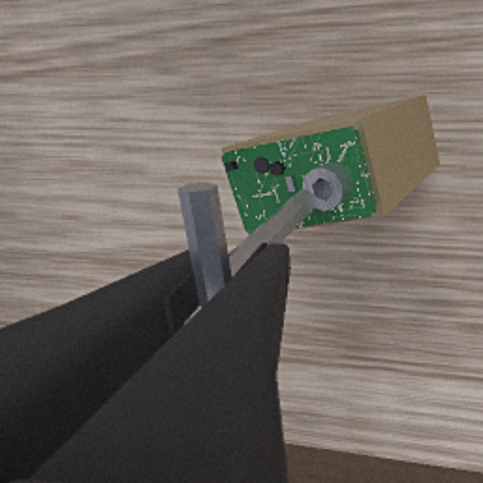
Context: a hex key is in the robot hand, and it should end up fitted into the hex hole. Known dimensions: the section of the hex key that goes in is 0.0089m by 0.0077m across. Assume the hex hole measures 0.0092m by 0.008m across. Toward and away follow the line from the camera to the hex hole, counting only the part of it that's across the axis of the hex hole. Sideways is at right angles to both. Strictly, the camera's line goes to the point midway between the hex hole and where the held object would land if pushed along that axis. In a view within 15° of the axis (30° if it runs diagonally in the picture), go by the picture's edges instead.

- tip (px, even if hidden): (306, 199)
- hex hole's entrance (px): (322, 189)
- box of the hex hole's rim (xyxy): [312, 178, 332, 200]
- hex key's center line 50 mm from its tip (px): (254, 249)
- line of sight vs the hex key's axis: 25 deg
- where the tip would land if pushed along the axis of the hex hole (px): (318, 192)
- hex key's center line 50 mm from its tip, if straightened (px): (233, 242)

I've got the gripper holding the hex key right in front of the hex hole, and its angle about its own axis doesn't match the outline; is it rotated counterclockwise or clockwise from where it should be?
It's rotated 12° clockwise from where it should be.

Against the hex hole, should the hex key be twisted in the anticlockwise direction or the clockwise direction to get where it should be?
anticlockwise

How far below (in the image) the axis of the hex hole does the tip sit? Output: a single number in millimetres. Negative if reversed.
0.1

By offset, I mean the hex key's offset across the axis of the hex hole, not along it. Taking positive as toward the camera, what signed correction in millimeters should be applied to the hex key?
+2.2 mm

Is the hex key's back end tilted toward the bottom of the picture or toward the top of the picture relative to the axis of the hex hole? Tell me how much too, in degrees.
down, 6 deg

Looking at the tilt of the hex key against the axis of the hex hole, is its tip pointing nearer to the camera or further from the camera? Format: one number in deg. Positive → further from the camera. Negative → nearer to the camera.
6

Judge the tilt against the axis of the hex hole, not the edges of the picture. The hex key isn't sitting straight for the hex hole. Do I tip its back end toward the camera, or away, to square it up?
Away
